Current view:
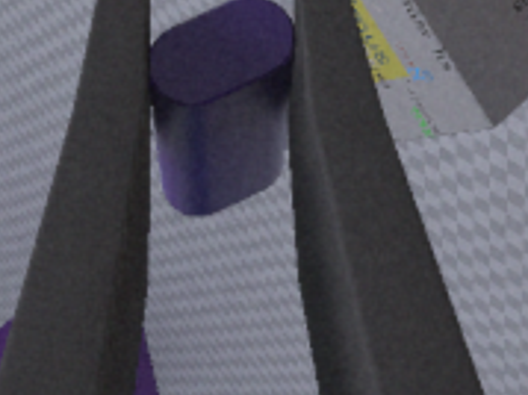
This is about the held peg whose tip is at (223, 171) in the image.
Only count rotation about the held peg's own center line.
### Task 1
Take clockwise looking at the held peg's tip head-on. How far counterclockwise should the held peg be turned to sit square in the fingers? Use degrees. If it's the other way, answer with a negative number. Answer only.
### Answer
26
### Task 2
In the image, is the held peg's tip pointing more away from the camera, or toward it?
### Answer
away
